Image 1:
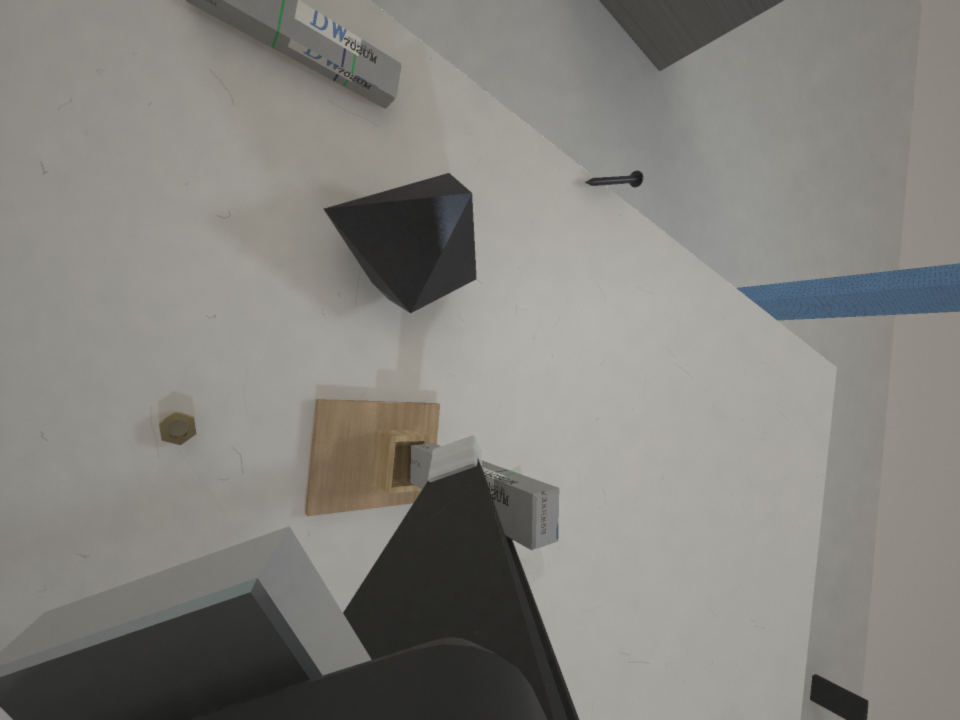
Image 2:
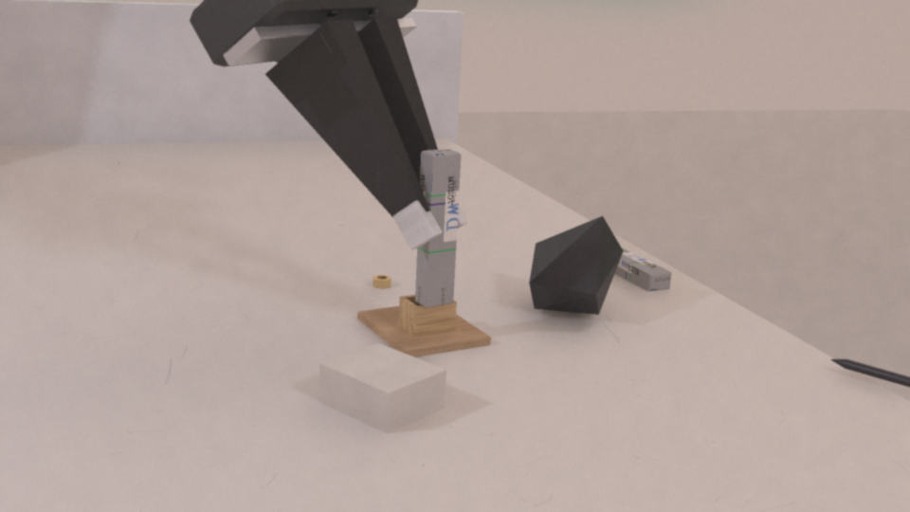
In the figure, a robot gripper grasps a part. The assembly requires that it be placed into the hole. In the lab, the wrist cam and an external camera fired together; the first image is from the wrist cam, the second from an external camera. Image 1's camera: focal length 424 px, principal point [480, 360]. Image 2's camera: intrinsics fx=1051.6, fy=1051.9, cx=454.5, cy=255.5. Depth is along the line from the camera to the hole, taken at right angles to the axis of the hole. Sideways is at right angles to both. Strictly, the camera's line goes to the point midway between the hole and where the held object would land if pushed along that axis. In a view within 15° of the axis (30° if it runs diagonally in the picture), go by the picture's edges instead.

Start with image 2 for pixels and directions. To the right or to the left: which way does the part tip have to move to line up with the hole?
Left
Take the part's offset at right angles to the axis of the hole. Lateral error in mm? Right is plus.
3.0 mm
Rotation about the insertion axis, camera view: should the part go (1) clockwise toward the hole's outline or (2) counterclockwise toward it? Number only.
1
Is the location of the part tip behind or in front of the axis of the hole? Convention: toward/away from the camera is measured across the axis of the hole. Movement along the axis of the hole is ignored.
In front
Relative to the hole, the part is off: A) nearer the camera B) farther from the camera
A
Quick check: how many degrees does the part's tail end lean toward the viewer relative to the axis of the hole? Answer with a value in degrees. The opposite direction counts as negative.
0
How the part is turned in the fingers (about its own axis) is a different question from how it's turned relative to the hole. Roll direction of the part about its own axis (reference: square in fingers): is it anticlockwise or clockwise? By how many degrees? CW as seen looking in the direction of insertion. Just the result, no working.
Clockwise, 27 degrees
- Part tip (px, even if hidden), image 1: [421, 462]
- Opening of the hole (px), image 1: [408, 463]
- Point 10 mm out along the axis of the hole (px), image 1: [419, 469]
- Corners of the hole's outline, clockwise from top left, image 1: [395, 441], [424, 441], [420, 484], [391, 487]
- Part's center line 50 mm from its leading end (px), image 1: [493, 495]
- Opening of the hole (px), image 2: [428, 299]
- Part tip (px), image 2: [434, 303]
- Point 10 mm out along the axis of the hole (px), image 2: [428, 280]
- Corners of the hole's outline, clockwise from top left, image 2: [405, 297], [438, 293], [451, 301], [417, 306]
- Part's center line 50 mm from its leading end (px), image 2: [438, 202]
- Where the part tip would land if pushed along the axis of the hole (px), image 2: [434, 303]
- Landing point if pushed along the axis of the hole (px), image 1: [420, 462]
